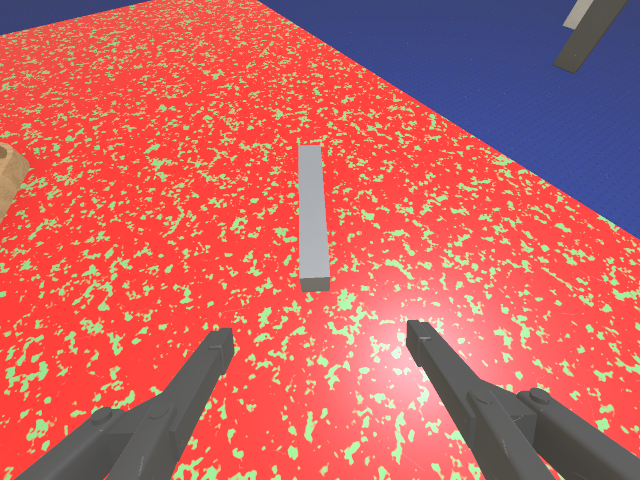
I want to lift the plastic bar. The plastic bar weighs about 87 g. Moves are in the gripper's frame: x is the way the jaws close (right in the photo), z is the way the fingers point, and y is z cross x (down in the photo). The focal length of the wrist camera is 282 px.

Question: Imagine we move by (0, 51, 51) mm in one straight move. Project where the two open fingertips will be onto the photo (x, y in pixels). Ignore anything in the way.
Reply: (263, 367) and (378, 362)

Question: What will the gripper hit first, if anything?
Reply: Nothing
